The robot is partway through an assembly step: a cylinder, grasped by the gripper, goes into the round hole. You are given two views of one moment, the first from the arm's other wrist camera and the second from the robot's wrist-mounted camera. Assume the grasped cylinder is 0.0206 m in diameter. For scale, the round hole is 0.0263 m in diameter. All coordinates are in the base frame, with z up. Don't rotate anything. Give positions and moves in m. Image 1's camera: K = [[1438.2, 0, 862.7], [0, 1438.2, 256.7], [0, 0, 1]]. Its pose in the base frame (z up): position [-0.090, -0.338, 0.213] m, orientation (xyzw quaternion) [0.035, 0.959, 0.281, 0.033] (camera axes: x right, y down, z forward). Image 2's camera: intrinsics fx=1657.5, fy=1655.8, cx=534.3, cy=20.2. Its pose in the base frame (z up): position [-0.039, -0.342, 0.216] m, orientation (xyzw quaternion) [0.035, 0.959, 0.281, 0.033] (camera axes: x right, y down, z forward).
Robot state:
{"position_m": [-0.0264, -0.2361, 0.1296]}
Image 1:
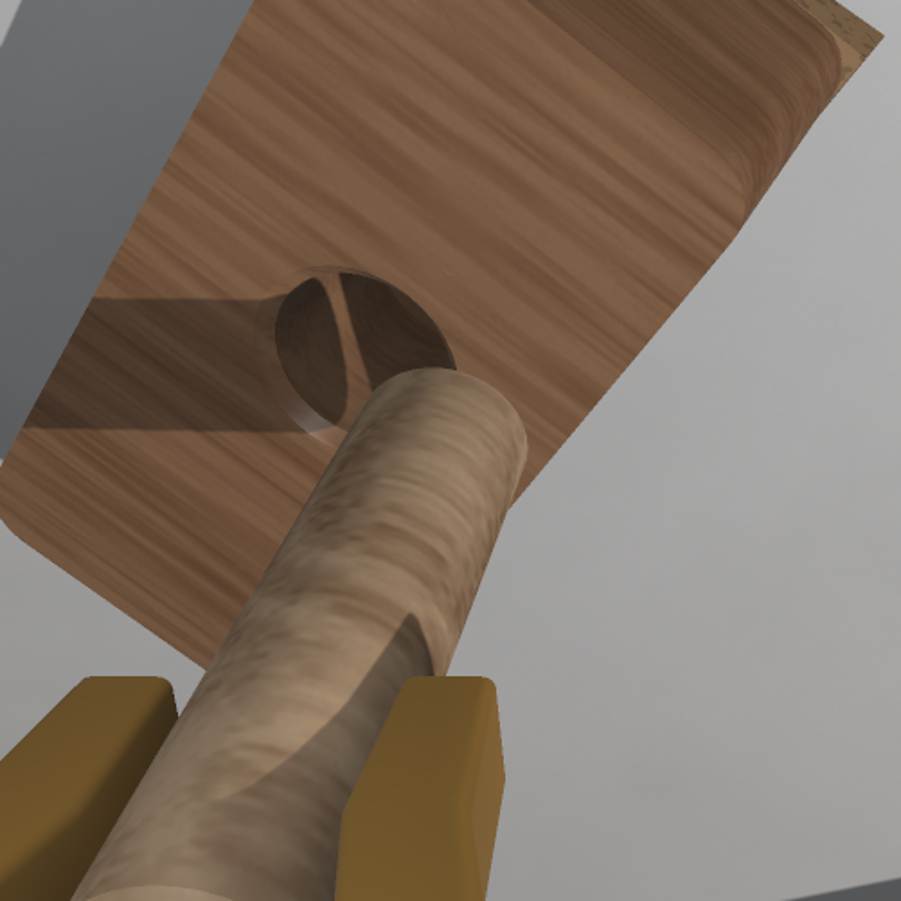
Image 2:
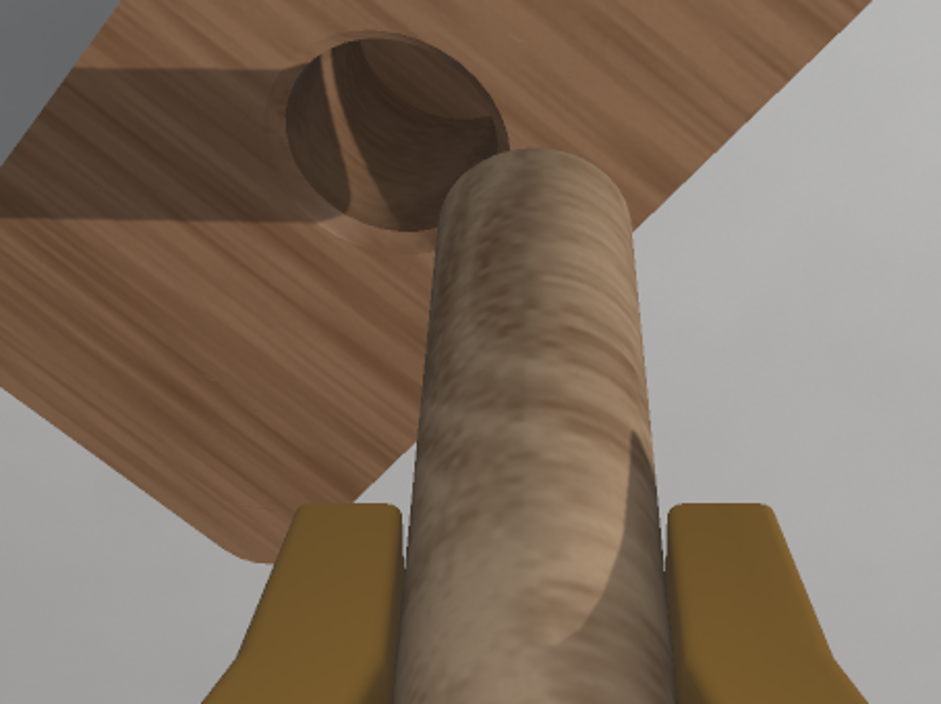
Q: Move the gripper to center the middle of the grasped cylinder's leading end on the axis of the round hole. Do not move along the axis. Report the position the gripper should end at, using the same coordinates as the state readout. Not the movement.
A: [-0.0055, -0.2360, 0.1264]

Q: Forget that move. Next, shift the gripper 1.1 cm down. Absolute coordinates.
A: [-0.0264, -0.2361, 0.1186]
